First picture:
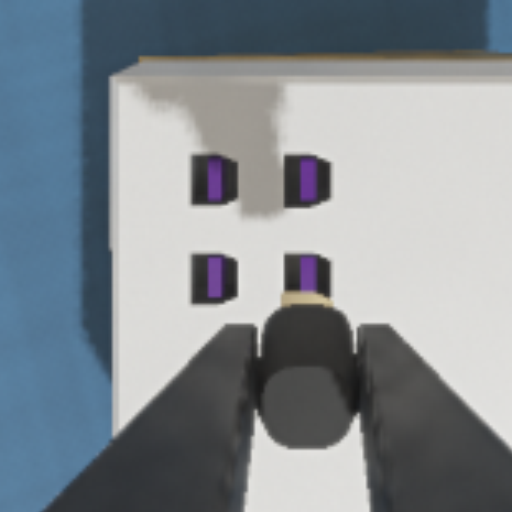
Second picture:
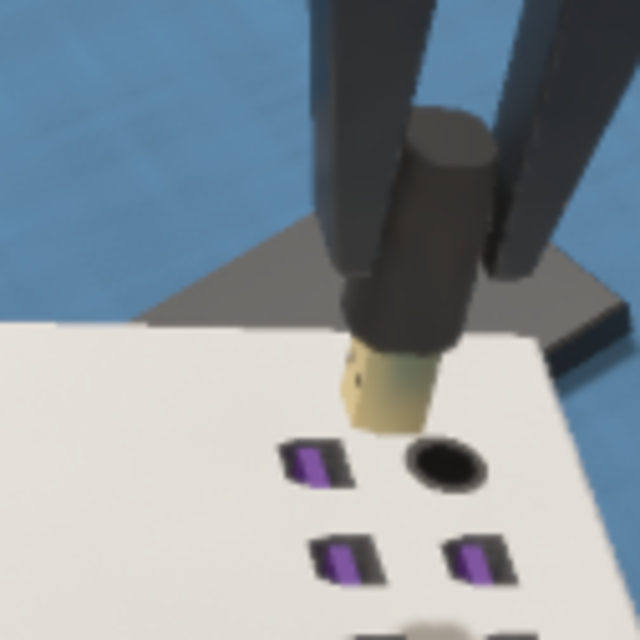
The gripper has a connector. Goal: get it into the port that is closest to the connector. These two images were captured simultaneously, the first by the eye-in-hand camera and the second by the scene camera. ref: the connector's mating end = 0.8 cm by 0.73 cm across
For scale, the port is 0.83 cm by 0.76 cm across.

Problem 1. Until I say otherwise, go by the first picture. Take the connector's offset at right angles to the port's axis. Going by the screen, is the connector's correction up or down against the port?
The correction is up on the screen.
